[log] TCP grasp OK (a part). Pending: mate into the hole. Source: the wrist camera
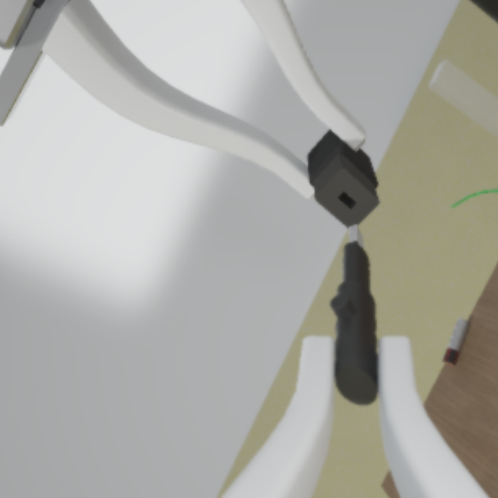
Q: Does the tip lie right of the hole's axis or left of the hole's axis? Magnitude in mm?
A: Right, 0.7 mm
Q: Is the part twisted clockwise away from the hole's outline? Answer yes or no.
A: Yes
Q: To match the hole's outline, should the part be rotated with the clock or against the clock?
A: against
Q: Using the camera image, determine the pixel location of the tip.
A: [356, 232]
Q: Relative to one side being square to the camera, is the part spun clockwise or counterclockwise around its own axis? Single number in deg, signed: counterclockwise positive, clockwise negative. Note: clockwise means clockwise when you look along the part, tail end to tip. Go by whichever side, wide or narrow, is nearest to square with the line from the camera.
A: 21
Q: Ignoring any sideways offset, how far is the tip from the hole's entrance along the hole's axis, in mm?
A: 21.0 mm
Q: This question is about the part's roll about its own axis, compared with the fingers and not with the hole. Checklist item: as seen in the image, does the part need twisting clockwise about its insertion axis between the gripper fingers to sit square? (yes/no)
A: Yes
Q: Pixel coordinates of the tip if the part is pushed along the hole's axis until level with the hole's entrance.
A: [350, 203]
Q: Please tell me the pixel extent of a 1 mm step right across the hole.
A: 3.0
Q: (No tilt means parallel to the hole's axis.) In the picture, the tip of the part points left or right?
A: right
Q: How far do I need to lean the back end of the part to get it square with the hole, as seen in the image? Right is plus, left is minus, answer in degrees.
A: 7°
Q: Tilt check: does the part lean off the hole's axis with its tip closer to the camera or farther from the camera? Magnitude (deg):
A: Closer, 6°
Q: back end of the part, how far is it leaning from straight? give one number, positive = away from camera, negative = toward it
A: +6°
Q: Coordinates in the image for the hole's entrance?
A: [347, 200]
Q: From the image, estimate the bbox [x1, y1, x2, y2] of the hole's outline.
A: [338, 191, 357, 209]
